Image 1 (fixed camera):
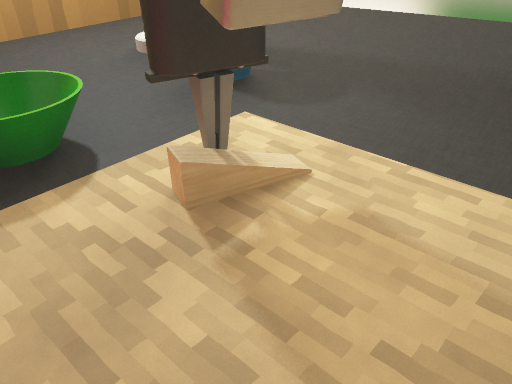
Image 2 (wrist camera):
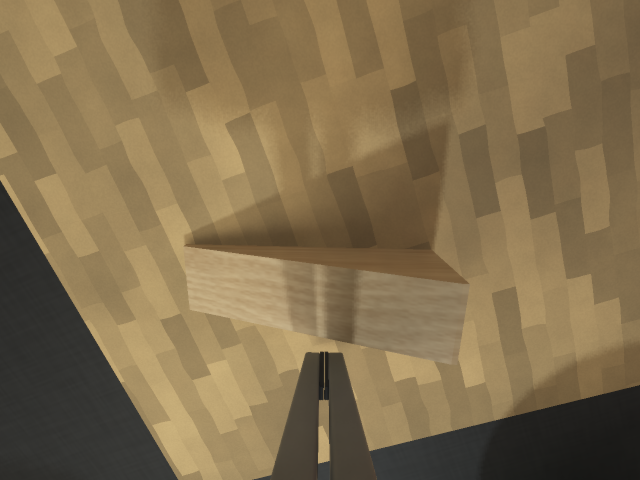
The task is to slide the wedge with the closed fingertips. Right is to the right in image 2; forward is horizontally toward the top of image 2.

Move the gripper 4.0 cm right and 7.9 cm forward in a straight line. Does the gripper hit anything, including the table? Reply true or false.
true
